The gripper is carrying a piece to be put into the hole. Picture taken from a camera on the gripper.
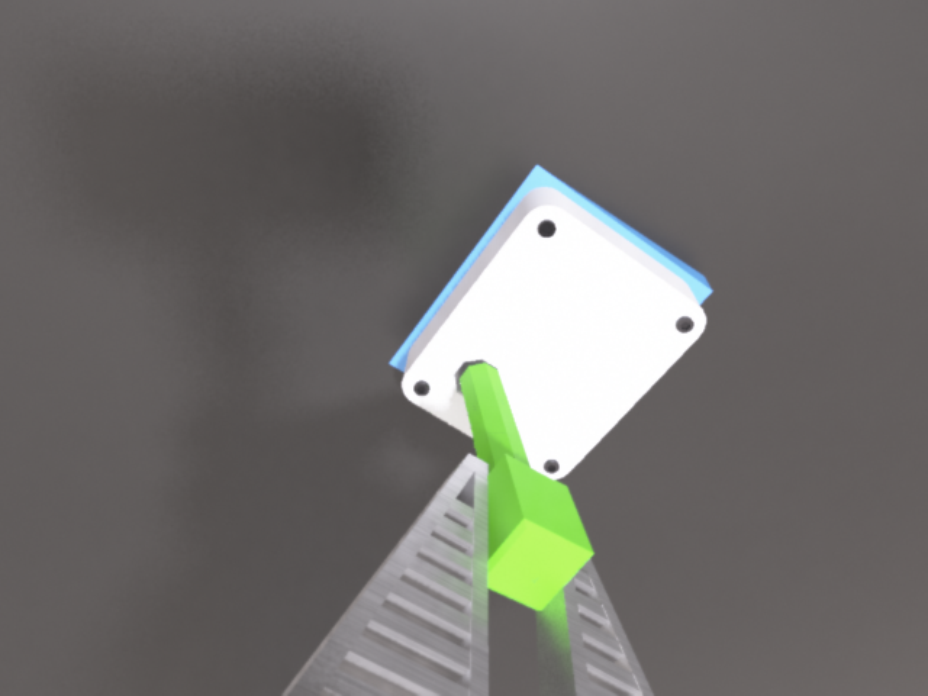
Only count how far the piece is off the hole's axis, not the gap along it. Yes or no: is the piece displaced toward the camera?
Yes

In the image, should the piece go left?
Yes

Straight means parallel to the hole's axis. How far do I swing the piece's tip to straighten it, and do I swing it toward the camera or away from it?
3°, toward the camera

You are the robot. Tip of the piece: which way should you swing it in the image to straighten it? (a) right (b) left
a

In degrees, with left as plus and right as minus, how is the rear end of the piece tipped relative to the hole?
-8°
